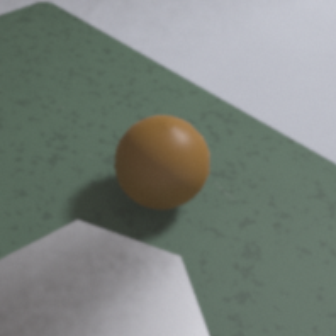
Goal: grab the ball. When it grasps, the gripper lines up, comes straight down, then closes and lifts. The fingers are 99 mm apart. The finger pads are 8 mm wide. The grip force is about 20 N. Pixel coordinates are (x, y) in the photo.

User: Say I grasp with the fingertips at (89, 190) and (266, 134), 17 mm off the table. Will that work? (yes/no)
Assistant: yes
